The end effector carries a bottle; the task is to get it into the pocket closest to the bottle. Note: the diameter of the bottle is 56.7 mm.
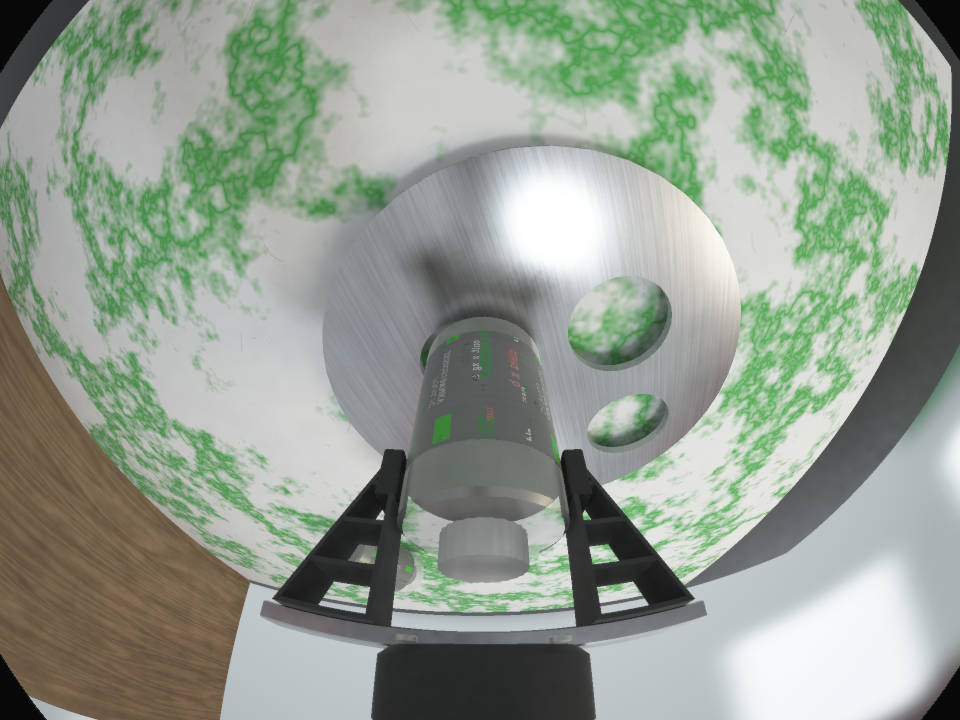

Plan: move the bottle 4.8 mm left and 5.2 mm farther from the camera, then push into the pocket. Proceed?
Yes. It's already straight, so go ahead.
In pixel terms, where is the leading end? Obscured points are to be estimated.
(483, 363)
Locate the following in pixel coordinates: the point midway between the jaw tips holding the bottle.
(483, 465)
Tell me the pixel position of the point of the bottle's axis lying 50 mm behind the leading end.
(483, 439)
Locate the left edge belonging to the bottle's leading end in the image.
(432, 362)
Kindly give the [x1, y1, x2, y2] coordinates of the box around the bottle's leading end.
[432, 318, 535, 401]
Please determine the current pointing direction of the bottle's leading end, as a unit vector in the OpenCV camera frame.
[0.00, -0.61, 0.80]
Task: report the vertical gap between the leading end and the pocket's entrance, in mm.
4.4 mm
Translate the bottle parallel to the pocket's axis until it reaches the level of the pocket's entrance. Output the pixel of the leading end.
(483, 358)
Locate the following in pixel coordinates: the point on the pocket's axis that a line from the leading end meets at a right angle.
(474, 371)
